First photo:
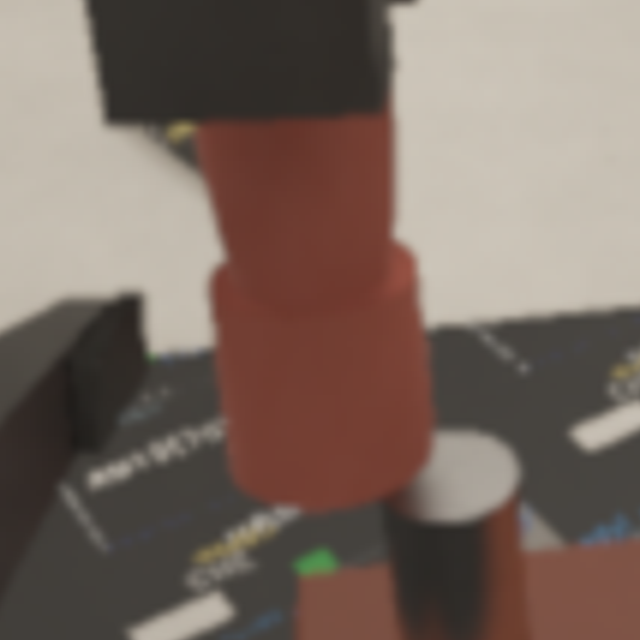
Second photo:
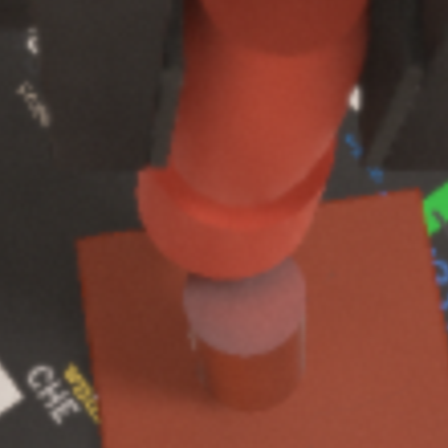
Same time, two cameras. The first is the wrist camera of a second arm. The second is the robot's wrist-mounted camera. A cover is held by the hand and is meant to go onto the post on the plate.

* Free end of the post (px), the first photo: (447, 475)
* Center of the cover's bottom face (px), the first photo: (333, 454)
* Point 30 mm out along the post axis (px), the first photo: (417, 183)
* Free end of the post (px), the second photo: (244, 295)
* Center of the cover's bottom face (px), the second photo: (225, 195)
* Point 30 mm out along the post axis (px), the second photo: (237, 211)
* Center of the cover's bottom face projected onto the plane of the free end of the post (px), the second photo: (226, 206)
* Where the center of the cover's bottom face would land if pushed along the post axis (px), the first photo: (338, 489)

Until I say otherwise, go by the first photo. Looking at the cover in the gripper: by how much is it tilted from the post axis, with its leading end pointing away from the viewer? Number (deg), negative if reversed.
-6

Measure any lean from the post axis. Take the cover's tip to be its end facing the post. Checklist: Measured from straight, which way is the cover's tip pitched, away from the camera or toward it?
The tip is pitched 6° toward the camera.

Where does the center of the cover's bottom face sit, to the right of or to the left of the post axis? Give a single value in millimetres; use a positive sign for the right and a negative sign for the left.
-9.8

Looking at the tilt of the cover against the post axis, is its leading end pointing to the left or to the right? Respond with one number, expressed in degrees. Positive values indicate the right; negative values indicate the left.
-1

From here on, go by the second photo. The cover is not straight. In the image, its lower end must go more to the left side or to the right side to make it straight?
right
